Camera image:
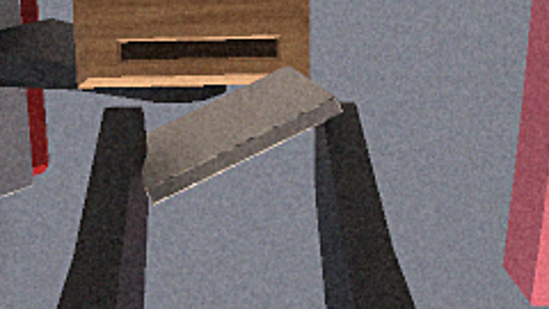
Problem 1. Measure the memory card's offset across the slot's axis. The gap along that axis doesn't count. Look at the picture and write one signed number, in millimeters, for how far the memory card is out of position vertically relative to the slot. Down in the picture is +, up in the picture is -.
+4.5 mm
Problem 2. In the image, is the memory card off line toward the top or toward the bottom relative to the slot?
Toward the bottom
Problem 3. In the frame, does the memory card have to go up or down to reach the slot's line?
It has to go up in the frame.
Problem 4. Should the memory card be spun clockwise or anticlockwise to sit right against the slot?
clockwise
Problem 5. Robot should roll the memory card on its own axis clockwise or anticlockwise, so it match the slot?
clockwise
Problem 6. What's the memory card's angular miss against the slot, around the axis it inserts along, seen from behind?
23 degrees counterclockwise
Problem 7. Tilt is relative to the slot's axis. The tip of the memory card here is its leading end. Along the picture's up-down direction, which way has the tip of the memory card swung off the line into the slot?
Downward
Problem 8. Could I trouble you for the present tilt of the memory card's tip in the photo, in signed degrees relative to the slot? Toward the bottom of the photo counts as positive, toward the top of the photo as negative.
+8°
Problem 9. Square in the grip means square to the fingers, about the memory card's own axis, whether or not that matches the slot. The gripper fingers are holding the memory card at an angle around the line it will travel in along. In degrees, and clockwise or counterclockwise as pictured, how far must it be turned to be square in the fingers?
24 degrees, clockwise
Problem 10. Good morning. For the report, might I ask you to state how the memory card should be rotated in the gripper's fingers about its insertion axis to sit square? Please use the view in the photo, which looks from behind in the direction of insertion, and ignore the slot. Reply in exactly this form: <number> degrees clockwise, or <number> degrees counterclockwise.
24 degrees clockwise
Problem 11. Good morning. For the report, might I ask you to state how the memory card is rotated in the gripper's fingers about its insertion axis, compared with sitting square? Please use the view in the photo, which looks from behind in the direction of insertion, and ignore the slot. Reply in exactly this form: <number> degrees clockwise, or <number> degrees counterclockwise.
24 degrees counterclockwise
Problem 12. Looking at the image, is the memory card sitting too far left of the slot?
No
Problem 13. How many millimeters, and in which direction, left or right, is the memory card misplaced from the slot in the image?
2.8 mm, right
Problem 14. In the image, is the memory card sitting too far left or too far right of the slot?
Right
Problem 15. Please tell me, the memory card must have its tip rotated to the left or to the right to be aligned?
To the right.
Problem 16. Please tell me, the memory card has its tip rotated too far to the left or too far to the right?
Too far to the left.
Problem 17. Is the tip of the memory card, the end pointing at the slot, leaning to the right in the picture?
No
